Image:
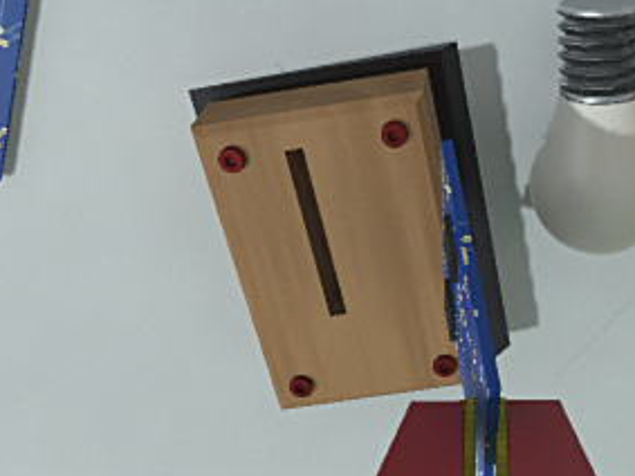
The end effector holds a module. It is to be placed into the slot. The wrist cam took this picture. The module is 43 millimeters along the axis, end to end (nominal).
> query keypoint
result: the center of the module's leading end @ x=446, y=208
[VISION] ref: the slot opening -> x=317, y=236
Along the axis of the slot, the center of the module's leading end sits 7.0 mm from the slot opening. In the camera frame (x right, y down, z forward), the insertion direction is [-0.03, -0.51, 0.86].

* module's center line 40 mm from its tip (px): x=487, y=432
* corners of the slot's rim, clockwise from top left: x=284, y=150, x=302, y=147, x=347, y=314, x=330, y=316
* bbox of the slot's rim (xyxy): [284, 147, 347, 316]
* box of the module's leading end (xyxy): [440, 139, 452, 267]
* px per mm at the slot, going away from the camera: 5.6
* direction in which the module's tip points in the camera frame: [-0.17, -0.81, 0.56]
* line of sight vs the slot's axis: 26 degrees
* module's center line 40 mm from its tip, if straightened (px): x=436, y=338
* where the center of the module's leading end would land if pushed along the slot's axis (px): x=448, y=191
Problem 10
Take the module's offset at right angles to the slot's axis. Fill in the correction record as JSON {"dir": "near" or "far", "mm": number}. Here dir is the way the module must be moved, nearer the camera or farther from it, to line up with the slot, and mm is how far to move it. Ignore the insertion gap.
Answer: {"dir": "far", "mm": 12.8}
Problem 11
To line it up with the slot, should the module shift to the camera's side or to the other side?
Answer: the other side
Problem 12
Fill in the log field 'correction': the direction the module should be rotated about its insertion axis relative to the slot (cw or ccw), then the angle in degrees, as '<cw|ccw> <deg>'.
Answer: ccw 9
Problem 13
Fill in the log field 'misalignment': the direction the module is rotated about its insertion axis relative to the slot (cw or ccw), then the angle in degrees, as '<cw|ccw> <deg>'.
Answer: cw 9
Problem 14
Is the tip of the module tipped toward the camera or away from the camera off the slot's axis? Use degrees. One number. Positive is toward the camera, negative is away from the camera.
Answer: +22
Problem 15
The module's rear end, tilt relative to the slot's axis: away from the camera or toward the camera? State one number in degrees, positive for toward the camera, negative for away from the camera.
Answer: -22
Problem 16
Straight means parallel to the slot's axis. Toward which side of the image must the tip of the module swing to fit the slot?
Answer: Right
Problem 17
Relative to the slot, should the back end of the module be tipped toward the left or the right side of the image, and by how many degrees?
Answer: Toward the left side, 14 degrees
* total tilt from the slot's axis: 26 degrees
